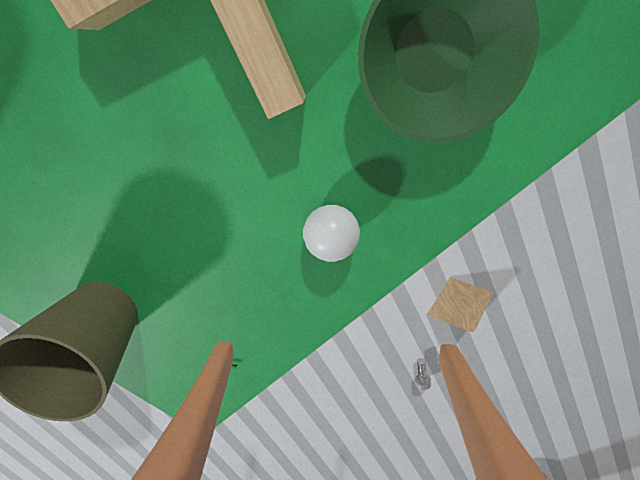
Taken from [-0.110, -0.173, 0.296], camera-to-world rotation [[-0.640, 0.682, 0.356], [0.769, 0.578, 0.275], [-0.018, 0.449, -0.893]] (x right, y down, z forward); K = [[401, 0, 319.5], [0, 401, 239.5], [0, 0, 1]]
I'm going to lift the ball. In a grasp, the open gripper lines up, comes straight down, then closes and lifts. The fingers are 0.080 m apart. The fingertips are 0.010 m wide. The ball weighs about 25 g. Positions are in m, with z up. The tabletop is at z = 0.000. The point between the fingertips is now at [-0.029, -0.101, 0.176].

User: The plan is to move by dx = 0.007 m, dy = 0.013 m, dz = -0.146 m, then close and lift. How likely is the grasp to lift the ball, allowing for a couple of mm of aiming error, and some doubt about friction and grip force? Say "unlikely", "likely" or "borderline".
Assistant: borderline

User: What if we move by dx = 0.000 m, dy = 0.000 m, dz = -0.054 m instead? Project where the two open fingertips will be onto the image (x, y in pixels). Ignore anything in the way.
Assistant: [256, 276] and [413, 277]

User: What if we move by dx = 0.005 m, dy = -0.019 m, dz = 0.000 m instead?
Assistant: [184, 334] and [394, 336]
